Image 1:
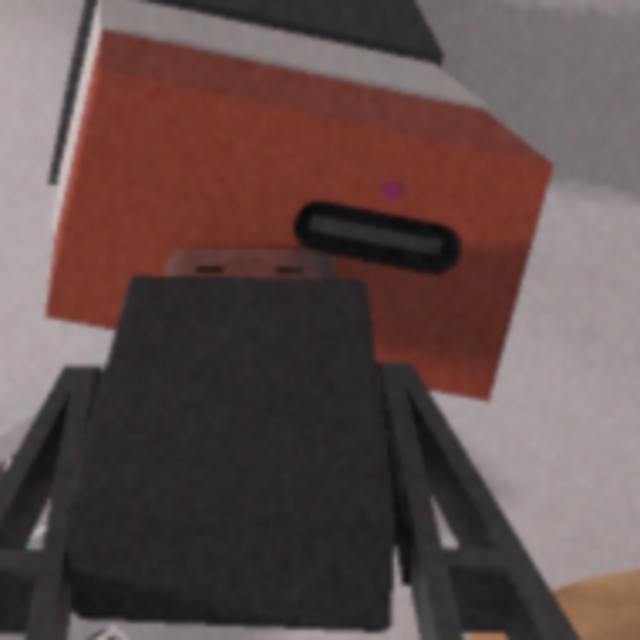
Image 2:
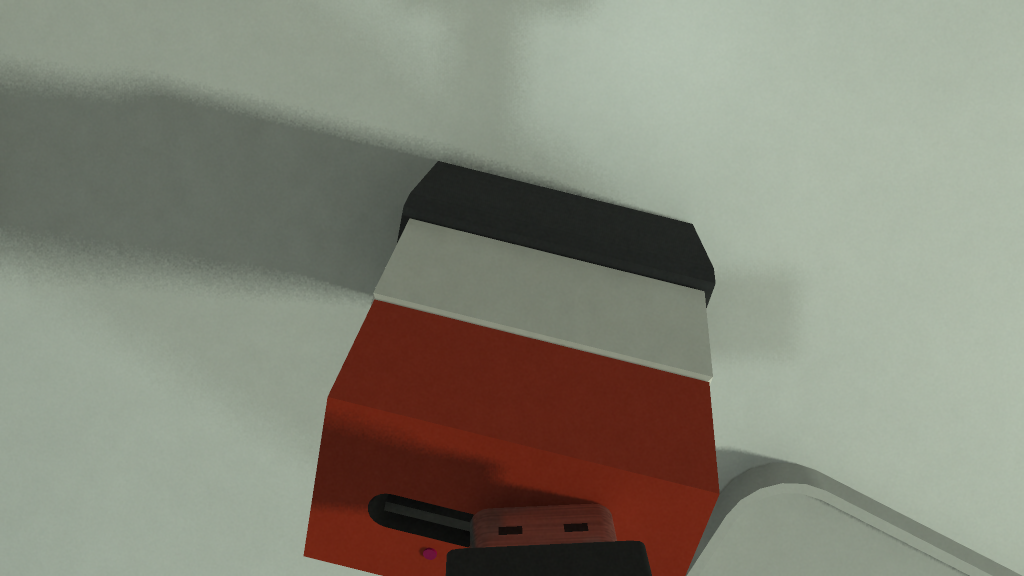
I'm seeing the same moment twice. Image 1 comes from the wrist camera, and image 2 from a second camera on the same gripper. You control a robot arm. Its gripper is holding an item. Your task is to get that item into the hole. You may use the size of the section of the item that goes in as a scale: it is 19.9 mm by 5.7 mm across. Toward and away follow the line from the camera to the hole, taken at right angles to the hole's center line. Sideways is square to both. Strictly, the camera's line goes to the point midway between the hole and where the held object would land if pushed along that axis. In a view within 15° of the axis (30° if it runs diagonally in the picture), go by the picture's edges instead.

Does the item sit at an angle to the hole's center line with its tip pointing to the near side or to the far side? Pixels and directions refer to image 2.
far side

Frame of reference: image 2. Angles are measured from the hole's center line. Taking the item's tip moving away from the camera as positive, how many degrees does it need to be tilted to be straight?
-7°

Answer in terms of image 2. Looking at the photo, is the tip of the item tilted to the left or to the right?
To the left.

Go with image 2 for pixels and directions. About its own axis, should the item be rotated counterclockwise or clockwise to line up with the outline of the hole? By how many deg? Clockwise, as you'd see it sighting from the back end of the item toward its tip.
clockwise, 14°

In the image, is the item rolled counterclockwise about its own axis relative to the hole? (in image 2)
yes

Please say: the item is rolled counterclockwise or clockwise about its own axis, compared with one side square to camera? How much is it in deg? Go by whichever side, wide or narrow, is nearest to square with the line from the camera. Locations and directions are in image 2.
clockwise, 3°

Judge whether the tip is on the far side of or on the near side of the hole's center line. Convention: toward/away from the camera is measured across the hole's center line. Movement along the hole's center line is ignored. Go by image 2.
near side
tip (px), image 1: (251, 271)
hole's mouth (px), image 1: (378, 237)
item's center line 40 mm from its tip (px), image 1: (235, 489)
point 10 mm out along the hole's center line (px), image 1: (398, 269)
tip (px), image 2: (541, 522)
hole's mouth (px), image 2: (437, 522)
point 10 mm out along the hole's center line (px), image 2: (423, 573)
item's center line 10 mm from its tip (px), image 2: (545, 568)
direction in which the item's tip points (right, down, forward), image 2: [-0.03, -0.40, 0.92]
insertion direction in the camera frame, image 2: [0.12, -0.48, 0.87]
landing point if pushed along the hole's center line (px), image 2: (542, 513)
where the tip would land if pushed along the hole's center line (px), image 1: (249, 265)

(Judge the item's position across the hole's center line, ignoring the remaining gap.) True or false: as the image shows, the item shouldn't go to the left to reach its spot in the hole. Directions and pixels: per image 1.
True

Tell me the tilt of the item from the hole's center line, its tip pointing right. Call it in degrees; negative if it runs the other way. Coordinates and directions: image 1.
10

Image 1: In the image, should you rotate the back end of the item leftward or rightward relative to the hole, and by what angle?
Rightward, 10°
